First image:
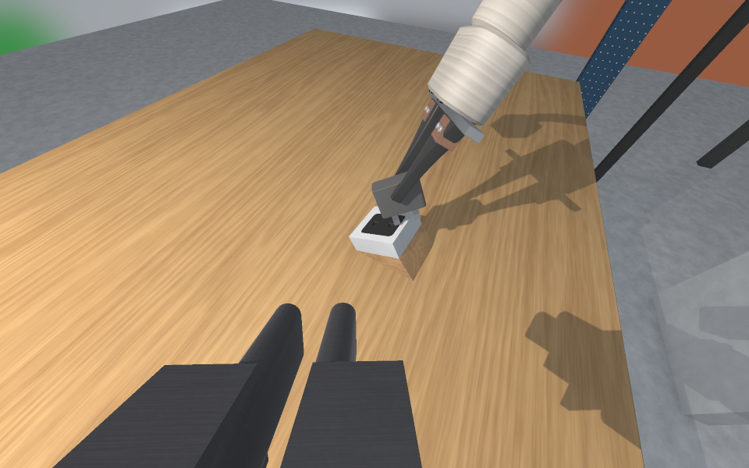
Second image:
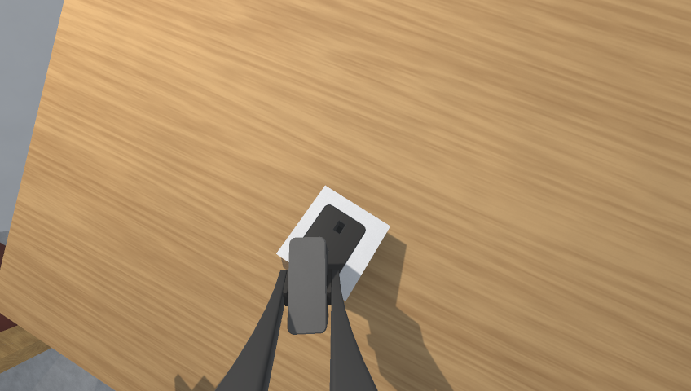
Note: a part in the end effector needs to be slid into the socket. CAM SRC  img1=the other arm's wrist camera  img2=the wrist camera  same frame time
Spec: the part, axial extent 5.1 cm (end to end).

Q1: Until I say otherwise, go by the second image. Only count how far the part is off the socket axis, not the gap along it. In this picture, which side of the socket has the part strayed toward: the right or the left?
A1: It has strayed toward the left.
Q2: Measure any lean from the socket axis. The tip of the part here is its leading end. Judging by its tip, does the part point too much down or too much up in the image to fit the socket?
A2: up
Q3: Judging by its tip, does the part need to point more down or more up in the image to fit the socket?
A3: down
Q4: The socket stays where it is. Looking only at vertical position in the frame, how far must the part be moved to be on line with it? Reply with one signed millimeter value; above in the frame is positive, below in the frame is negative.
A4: +28.3 mm
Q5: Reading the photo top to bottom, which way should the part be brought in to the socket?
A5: Toward the top
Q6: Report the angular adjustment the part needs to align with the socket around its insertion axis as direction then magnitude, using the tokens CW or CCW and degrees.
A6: CW 35
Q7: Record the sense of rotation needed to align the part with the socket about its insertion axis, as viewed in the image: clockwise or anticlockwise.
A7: clockwise
